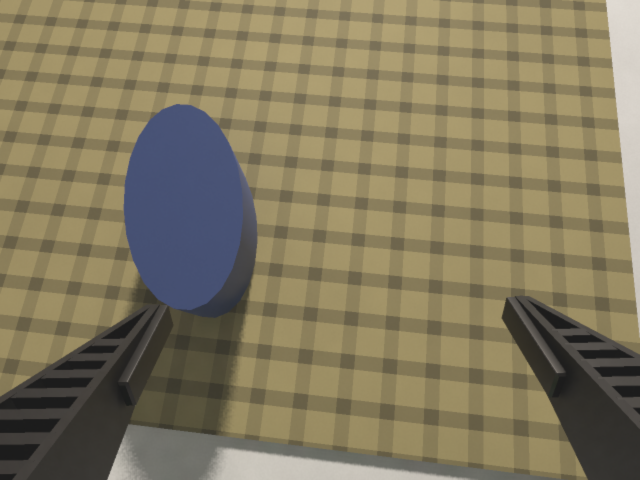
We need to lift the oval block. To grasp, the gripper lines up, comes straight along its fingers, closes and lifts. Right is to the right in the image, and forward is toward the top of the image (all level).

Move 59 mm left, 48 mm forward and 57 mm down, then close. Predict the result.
It's held firmly, and lifts cleanly.

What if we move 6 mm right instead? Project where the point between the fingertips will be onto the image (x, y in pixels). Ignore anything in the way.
(361, 310)

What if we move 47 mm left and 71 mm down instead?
(222, 328)

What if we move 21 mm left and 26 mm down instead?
(269, 319)

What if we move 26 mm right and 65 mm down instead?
(396, 327)
